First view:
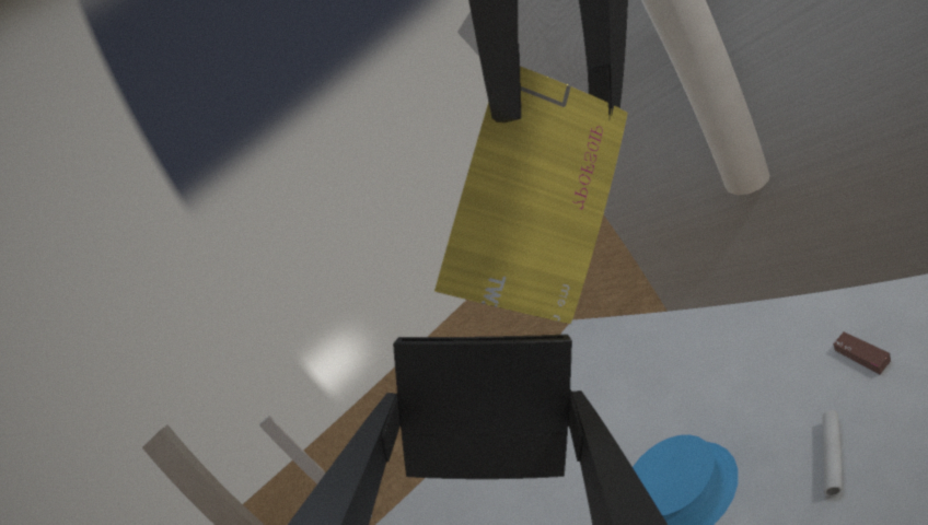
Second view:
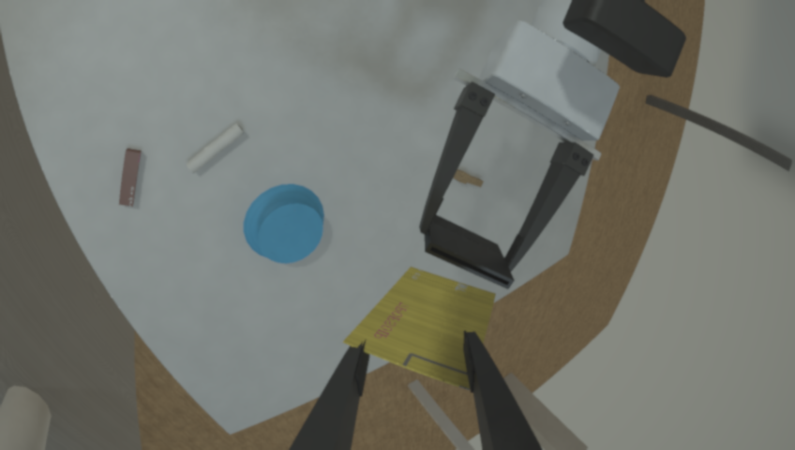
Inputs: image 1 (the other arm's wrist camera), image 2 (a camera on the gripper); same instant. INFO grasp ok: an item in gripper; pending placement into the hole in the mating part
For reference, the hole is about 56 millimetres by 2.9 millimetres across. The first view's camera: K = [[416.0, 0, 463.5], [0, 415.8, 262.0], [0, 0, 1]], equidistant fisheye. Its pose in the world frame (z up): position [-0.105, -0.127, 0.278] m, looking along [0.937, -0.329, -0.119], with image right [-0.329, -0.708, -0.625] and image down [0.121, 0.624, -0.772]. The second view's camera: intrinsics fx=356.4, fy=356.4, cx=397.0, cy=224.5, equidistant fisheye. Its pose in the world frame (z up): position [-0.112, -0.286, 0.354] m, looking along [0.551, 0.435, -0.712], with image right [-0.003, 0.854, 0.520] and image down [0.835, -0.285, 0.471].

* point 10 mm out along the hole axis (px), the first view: (481, 311)
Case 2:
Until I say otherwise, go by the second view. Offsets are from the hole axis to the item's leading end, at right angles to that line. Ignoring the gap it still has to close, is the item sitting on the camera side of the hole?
No
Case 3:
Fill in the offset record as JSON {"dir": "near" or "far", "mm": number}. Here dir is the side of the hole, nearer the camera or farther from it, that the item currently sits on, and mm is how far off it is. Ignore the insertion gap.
{"dir": "far", "mm": 2}
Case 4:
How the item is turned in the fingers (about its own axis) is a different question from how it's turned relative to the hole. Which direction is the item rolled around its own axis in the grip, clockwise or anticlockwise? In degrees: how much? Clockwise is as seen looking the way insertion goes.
clockwise, 15.4°
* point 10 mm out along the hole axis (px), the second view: (473, 274)
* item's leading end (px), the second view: (452, 280)
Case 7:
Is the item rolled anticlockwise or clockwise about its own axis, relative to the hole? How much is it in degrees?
anticlockwise, 15.4°
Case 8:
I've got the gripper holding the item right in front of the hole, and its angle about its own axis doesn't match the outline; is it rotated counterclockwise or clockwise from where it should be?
It's rotated 15.4° counterclockwise from where it should be.
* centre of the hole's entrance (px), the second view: (471, 266)
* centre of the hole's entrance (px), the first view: (482, 339)
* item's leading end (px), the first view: (506, 309)
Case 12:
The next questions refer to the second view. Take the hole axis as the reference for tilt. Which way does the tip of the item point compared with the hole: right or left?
Right
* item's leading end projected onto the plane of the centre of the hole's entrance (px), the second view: (451, 273)
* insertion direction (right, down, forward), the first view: [0.03, 0.99, 0.11]
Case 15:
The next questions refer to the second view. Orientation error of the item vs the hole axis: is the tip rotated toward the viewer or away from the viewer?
away
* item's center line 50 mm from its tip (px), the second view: (429, 322)
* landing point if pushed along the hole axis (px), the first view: (506, 331)
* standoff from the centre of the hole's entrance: 8 mm
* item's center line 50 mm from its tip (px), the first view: (544, 175)
